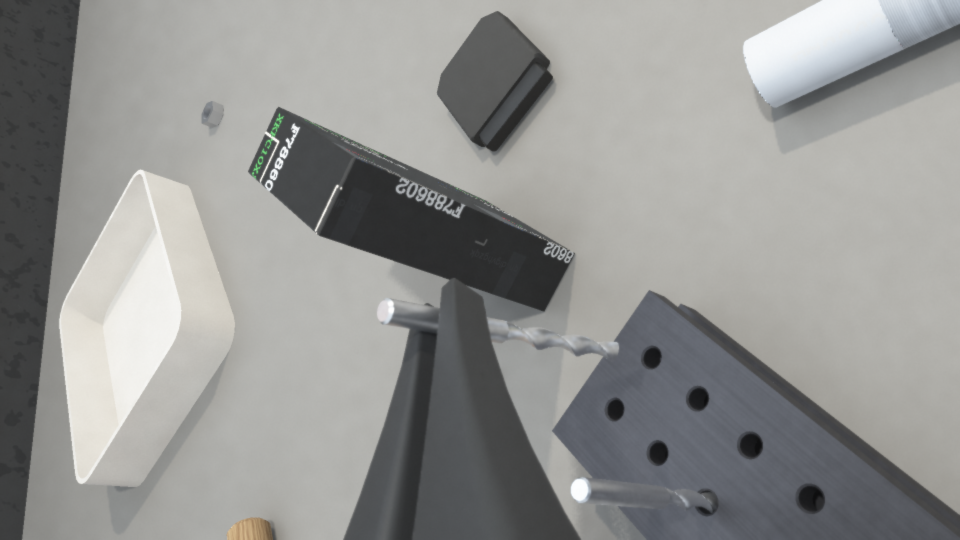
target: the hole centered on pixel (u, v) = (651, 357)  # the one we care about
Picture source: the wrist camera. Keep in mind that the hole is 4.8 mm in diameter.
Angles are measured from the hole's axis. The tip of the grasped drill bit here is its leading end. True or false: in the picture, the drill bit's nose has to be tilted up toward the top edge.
False

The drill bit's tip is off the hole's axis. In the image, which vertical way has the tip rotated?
Up

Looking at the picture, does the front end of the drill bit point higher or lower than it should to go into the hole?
higher

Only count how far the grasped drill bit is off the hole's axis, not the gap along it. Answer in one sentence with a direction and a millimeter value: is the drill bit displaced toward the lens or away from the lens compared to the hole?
It is displaced 5 mm toward the lens.

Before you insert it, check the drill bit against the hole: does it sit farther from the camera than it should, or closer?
Closer

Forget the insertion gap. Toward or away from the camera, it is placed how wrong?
Too much toward the camera

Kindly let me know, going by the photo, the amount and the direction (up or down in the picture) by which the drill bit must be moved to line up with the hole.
Up, 1 mm

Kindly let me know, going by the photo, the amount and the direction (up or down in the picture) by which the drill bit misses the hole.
Down, 1 mm

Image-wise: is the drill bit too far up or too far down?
Too far down

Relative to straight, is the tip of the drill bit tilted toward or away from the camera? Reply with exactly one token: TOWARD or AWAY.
TOWARD

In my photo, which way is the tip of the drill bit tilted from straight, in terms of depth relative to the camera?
Toward the camera

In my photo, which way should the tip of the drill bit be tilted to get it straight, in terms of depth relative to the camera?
Away from the camera
